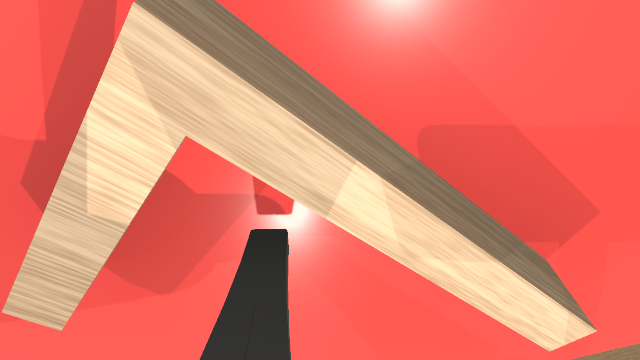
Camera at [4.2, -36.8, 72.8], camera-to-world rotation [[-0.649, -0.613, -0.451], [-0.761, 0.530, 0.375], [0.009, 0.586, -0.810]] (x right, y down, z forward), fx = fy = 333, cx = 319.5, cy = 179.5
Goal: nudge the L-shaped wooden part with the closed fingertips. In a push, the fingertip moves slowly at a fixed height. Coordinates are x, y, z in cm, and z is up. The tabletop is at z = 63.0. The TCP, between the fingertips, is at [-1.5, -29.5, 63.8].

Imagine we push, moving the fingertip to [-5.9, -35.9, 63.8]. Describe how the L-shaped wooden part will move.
It slides, and turns counterclockwise by about 15° (seen from above).
